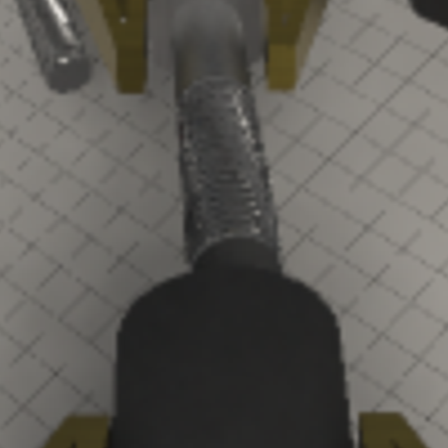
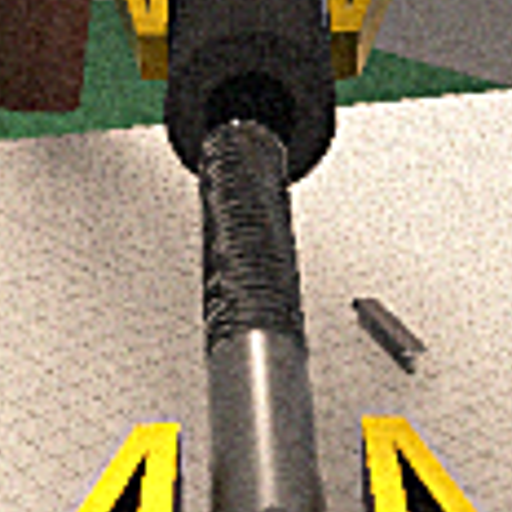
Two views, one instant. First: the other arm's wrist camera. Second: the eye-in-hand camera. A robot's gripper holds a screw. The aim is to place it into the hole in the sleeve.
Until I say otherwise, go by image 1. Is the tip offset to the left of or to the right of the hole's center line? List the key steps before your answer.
Tip at (236, 274), hole at (228, 341)
Gap along the axis ≈ 11.5 mm
Pushed straight in, it lands at (240, 347)
Its miss has a component of 11.3 px to the right
Scale that way ≈ 8.85 px/mm
Offset = 11.3 / 8.85 = 1.3 mm
Answer: right

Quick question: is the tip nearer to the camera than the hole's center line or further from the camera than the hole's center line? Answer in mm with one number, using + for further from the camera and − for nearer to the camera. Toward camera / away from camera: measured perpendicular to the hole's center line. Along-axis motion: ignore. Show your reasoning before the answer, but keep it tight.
Image 1: tip at (236, 274), hole at (228, 341)
Image 2: tip at (241, 156), hole at (250, 116)
Let g be the gap along the axis, d the offset away from image 1's camera, and s the offset to the right in image 1
s ≈ 1.3 mm
In image 1 it looks 8.0 mm out along the axis: 0.75 g - 0.66 d = 8.0
In image 2 it looks 5.3 mm out along the axis: 0.38 g + 0.92 d - 0.01 s = 5.3
Solving: g = 11.6 mm, d = 1.0 mm
Answer: 1.0

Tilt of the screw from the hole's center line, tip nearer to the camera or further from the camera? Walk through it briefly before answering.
Tip at (236, 274)
50 mm back along its center line: (212, 84)
If it were straight, that would be at (225, 29)
The difference has a component of 50.9 px further from the camera
At about 5.44 px/mm, that's 50.9 / 5.44 = 9.4 mm
Its back end leans asin(9.4 / 50) = 11° that way, so its tip points nearer to the camera
Answer: nearer
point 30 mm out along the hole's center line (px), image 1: (221, 166)
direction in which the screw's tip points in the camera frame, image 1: [0.09, 0.54, -0.84]
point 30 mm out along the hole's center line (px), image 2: (252, 211)
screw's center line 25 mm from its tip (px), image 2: (250, 276)
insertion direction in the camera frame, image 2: [-0.03, -0.47, 0.88]
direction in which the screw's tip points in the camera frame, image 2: [-0.07, -0.62, 0.78]
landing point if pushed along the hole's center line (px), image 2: (242, 122)

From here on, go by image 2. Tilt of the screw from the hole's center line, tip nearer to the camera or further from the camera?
nearer

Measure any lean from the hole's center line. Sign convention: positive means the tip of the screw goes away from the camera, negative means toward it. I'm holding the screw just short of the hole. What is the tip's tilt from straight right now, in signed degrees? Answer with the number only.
-11
